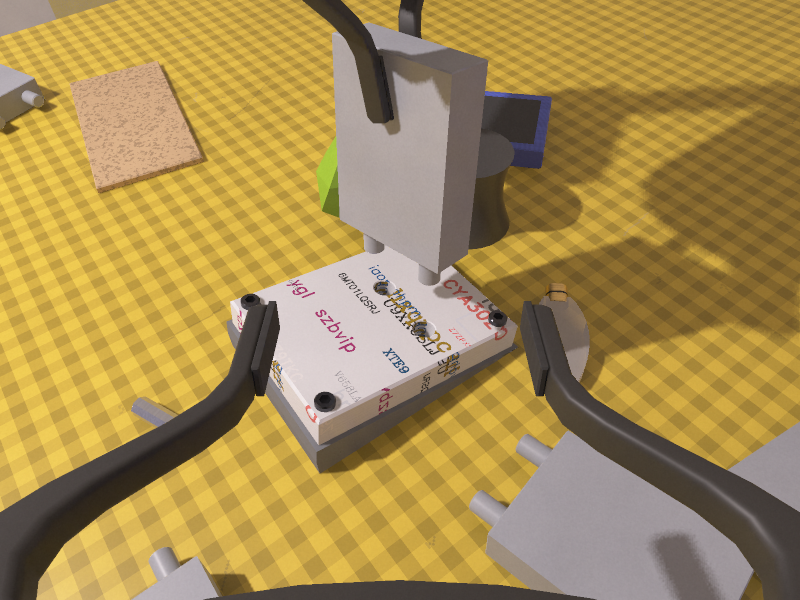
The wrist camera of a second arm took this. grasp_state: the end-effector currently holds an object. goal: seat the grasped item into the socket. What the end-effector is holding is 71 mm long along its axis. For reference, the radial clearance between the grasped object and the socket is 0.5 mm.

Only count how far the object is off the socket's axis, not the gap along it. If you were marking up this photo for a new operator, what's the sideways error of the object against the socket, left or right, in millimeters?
Left, 2.8 mm
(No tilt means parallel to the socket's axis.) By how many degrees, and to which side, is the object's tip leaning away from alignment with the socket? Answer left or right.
4 degrees, right
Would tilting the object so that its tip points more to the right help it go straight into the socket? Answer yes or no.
no
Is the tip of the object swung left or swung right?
It's swung right.
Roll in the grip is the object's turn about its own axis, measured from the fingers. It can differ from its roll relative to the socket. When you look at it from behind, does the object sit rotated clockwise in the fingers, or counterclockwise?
clockwise
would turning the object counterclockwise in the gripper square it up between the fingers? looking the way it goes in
yes
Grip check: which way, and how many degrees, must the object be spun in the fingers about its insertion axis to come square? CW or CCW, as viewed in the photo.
CCW 12°
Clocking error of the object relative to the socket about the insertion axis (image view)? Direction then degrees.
CCW 11 deg
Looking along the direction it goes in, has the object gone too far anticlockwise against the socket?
Yes
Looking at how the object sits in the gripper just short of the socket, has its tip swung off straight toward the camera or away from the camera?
Its tip has swung 4° toward the camera.
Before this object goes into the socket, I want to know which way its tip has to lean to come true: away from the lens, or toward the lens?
Away from the lens
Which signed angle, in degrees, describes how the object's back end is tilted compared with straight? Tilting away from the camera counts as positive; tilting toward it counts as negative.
+4°
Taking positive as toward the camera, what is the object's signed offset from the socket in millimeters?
+6.0 mm
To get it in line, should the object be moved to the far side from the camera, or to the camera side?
To the far side from the camera, 6.0 mm.
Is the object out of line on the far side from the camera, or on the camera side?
On the camera side, 6.0 mm.
